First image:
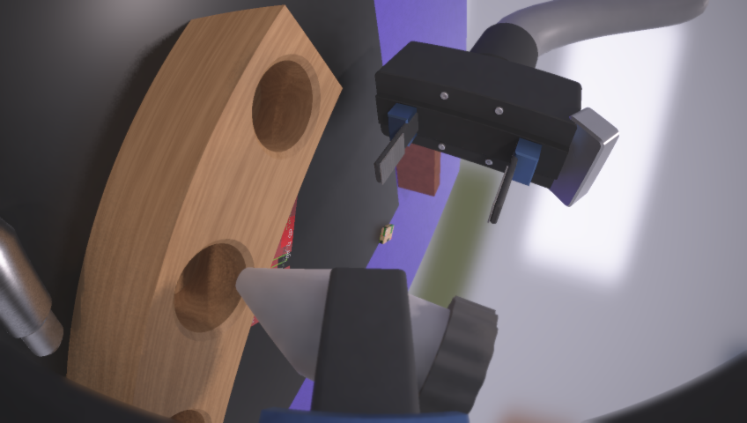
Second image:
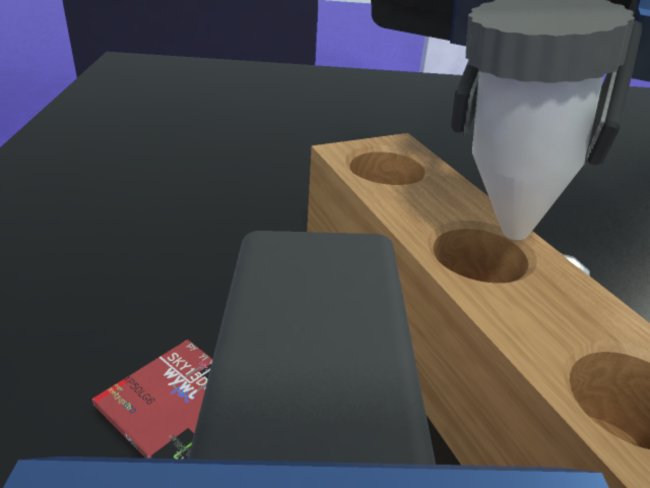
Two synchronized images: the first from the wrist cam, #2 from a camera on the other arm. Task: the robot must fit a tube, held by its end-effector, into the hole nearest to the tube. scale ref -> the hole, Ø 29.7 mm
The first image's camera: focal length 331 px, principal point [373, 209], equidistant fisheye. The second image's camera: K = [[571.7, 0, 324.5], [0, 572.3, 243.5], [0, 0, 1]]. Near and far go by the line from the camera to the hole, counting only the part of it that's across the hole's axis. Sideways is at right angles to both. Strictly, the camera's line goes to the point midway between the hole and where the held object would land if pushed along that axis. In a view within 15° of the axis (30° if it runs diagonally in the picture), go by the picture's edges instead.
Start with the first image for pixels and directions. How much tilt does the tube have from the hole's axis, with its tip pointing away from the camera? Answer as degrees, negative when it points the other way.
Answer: -7
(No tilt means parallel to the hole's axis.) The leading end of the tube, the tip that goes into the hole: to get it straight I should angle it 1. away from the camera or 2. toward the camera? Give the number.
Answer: 1
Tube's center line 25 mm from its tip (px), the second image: [527, 156]
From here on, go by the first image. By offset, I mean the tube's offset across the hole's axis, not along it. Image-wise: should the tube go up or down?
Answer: Down
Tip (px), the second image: [515, 233]
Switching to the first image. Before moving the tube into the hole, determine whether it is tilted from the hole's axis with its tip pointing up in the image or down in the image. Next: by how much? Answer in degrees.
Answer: 1° up
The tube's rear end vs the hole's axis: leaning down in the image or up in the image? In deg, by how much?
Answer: 1° down
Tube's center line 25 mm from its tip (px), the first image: [323, 321]
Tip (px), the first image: [244, 279]
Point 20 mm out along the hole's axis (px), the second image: [496, 194]
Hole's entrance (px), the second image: [481, 249]
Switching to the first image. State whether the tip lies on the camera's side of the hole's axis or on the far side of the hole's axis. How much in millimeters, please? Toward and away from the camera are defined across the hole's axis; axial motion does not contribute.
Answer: 5.3 mm to the camera's side
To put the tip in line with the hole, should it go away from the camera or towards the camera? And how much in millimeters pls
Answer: 5.3 mm away
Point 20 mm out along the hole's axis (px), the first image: [266, 321]
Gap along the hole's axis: 10.9 mm
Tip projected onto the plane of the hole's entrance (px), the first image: [218, 265]
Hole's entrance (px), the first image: [217, 292]
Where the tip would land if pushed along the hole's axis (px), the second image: [506, 262]
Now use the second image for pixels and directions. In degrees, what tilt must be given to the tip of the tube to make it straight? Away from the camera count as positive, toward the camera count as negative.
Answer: -3°
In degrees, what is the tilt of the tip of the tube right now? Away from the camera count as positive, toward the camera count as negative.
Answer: +3°
